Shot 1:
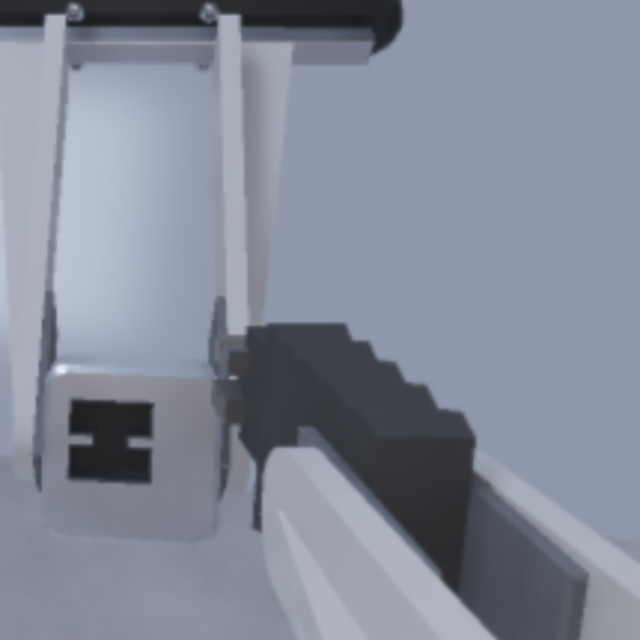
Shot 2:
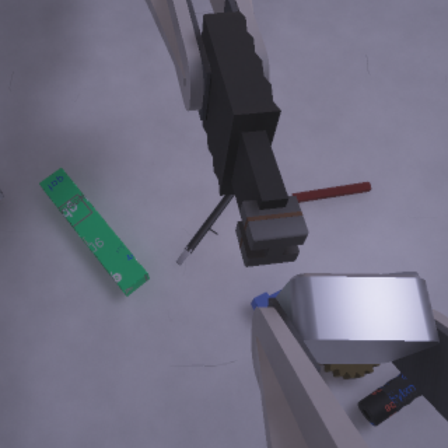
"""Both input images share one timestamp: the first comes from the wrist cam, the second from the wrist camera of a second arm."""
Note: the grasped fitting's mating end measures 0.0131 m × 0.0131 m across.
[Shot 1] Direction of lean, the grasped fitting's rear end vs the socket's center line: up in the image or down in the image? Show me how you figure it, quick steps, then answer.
Tip at (248, 368)
20 mm back along its center line: (280, 406)
If it were straight, that would be at (263, 388)
The difference has a component of 17.9 px down in the image
At about 6.12 px/mm, that's 17.9 / 6.12 = 2.9 mm
Its rear end leans asin(2.9 / 20) = 8° that way, so its tip points up in the image
=> down
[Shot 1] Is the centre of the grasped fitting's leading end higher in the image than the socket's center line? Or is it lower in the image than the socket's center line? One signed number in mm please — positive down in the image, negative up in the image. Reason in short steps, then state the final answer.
Tip at (248, 368), socket at (110, 441)
Gap along the axis ≈ 4.2 mm
Pushed straight in, it lands at (246, 365)
Its miss has a component of 79.9 px up in the image
Scale that way ≈ 5.29 px/mm
Offset = 79.9 / 5.29 = 15.1 mm
=> -15.1
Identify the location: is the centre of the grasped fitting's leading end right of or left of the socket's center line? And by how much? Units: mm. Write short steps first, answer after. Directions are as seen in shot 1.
Tip at (248, 368), socket at (110, 441)
Gap along the axis ≈ 4.2 mm
Pushed straight in, it lands at (246, 365)
Its miss has a component of 134.8 px right
Scale that way ≈ 5.45 px/mm
Offset = 134.8 / 5.45 = 24.7 mm
=> right, 24.7 mm
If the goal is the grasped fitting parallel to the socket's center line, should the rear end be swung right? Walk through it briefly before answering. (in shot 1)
Tip at (248, 368)
20 mm back along its center line: (280, 406)
If it were straight, that would be at (263, 388)
The difference has a component of 17.7 px right
At about 6.37 px/mm, that's 17.7 / 6.37 = 2.8 mm
Its rear end leans asin(2.8 / 20) = 8° that way, so its tip points left
=> no
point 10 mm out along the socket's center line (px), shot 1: (109, 454)
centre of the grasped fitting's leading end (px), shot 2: (275, 251)
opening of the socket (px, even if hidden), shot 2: (355, 289)
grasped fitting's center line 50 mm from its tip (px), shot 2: (231, 104)
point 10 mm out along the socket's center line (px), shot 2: (350, 254)
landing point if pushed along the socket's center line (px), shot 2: (277, 268)
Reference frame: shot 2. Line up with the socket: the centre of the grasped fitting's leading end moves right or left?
right
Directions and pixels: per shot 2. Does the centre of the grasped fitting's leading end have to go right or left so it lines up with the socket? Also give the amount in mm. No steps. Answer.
right, 17.8 mm
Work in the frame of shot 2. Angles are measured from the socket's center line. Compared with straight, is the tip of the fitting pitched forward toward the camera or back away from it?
The tip is pitched forward toward the camera.
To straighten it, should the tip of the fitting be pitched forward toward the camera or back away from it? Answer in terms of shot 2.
The tip should be pitched back away from the camera.
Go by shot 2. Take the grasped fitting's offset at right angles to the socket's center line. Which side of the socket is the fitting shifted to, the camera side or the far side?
The camera side, 22.8 mm.
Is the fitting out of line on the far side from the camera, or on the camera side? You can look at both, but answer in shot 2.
On the camera side, 22.8 mm.
